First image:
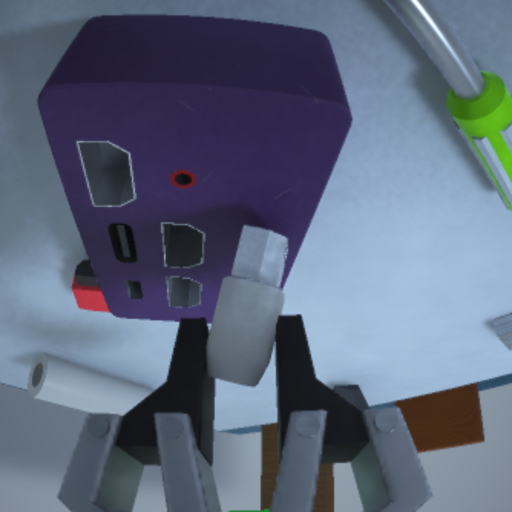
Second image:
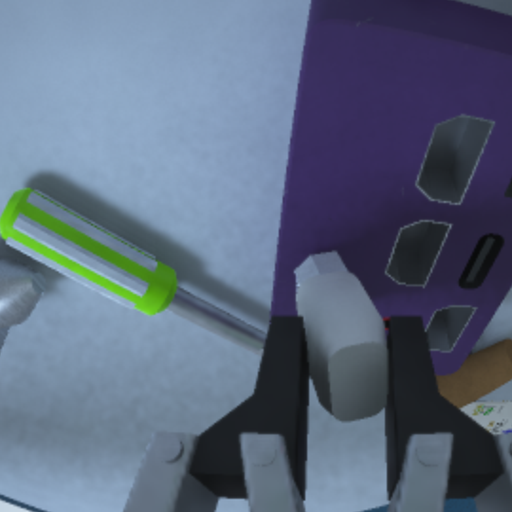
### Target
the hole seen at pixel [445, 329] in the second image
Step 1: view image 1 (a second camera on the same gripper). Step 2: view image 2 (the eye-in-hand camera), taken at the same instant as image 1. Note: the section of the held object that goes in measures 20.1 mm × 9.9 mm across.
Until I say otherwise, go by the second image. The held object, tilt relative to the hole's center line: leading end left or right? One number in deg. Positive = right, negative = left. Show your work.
Leading end at (318, 292)
30 mm back along its center line: (353, 370)
If it were straight, that would be at (316, 405)
The difference has a component of 42.8 px right
At about 5.11 px/mm, that's 42.8 / 5.11 = 8.4 mm
Its tail end leans asin(8.4 / 30) = 16° that way, so its leading end points left
So: -16

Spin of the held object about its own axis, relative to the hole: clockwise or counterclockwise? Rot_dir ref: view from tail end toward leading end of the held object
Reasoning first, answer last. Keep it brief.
Across its leading end, its midline runs from (297, 295) to (338, 288)
Matched to the hole, that would run from (297, 292) to (338, 291)
So it's rolled about 10° counterclockwise
So: Counterclockwise

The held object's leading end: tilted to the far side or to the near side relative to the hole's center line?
Far side

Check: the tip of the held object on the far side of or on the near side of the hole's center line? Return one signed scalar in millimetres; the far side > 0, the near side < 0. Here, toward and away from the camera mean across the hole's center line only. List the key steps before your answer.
The second image: leading end at (318, 292), hole at (445, 329)
The first image: leading end at (267, 241), hole at (108, 176)
Let g be the gap along the axis, d the offset away from the second image's camera, and s the offset to the right in the second image
s ≈ -31.4 mm
In the second image it looks -13.6 mm out along the axis: 0.81 g + 0.58 d + 0.08 s = -13.6
In the first image it looks 4.6 mm out along the axis: 0.75 g - 0.54 d + 0.39 s = 4.6
Solving: g = 4.3 mm, d = -25.2 mm
So: -25.2
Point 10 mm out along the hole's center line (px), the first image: (99, 211)
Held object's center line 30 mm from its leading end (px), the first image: (238, 362)
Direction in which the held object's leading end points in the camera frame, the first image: [0.24, -0.97, 0.09]
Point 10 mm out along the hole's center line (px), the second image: (450, 359)
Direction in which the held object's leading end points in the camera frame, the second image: [-0.26, -0.52, 0.81]
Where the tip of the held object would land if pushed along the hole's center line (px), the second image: (318, 278)
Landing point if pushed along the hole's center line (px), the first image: (267, 227)

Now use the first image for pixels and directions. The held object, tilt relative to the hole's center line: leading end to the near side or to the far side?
Near side

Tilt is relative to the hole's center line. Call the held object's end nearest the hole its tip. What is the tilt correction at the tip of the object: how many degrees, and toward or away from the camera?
21° away from the camera
